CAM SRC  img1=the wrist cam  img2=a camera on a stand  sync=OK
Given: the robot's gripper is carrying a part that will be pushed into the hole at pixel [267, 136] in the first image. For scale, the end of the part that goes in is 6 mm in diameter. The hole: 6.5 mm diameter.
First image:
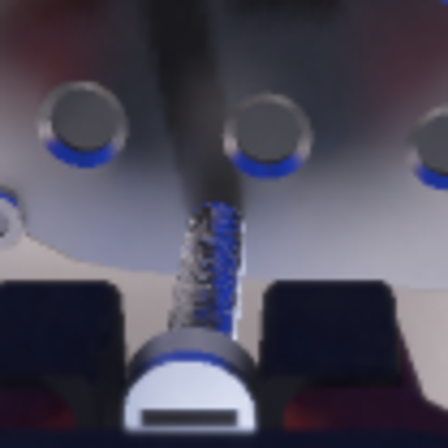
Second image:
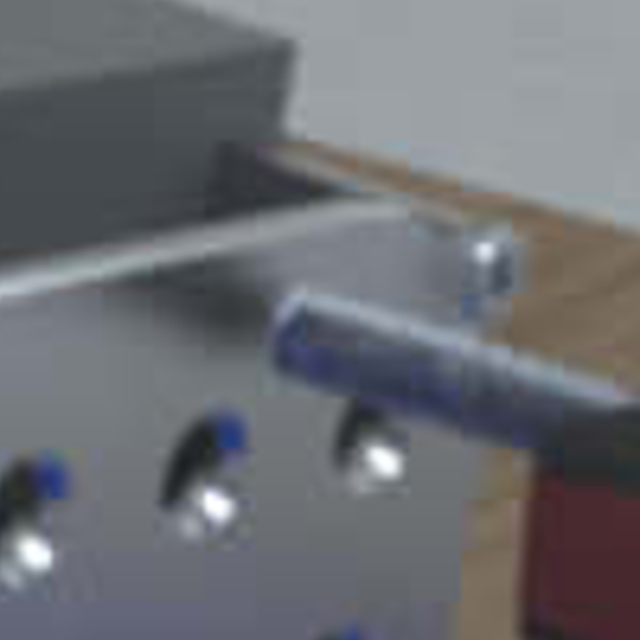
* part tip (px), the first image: (216, 228)
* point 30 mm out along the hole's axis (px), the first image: (259, 250)
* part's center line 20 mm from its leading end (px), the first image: (203, 319)
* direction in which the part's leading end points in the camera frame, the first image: [-0.02, -0.50, 0.87]
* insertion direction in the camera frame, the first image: [-0.02, -0.46, 0.89]
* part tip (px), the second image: (294, 333)
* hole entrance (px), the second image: (204, 473)
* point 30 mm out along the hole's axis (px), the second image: (594, 630)
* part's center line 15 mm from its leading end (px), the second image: (489, 395)
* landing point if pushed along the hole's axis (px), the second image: (272, 324)
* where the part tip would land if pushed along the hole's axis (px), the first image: (217, 222)
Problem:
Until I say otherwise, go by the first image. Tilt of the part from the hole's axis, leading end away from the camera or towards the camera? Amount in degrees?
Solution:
towards, 3 degrees
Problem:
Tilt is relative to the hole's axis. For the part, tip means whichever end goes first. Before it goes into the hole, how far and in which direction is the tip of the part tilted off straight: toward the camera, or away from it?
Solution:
3° toward the camera
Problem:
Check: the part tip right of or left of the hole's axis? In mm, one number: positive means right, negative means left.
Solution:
-4.0
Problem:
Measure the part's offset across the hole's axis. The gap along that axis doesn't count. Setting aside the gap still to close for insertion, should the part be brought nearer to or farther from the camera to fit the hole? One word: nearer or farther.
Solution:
nearer
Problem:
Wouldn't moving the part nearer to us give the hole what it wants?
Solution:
Yes
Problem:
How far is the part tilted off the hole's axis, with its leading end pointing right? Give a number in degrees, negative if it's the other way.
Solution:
0
